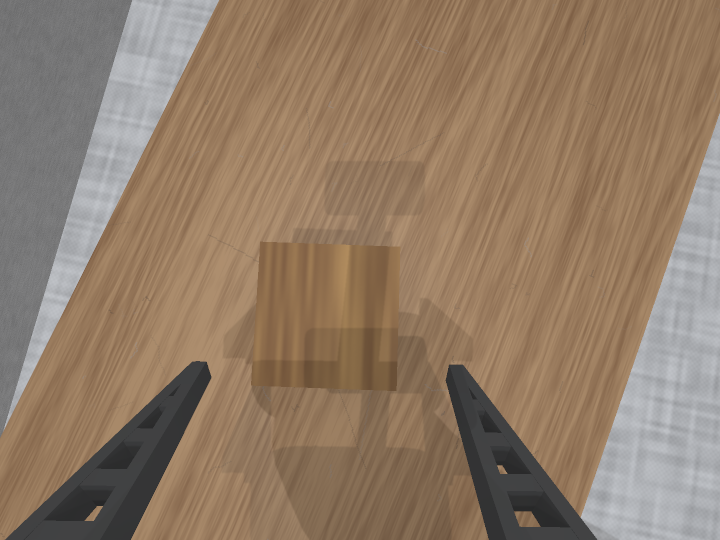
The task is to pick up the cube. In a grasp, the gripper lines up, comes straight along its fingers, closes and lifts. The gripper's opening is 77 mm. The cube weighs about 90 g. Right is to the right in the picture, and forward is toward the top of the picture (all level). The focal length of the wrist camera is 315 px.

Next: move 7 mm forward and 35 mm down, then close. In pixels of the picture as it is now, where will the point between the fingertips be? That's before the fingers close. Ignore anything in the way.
(336, 336)

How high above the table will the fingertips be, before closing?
32 mm

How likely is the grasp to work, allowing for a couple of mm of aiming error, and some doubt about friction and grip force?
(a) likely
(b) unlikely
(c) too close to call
a
